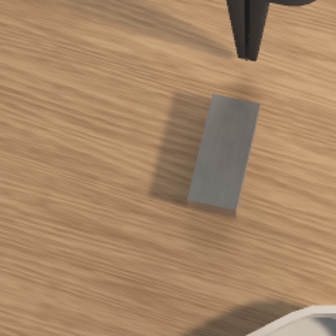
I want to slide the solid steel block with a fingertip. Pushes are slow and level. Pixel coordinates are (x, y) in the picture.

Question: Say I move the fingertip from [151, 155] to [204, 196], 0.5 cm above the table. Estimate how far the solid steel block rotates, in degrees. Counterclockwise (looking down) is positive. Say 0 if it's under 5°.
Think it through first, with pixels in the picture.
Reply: In the picture, it goes mostly right.
The center of mass is at [224, 156].
The push's line passes below the center of mass.
Pushing right, below the center of mass, turns it counterclockwise.
Answer: 22
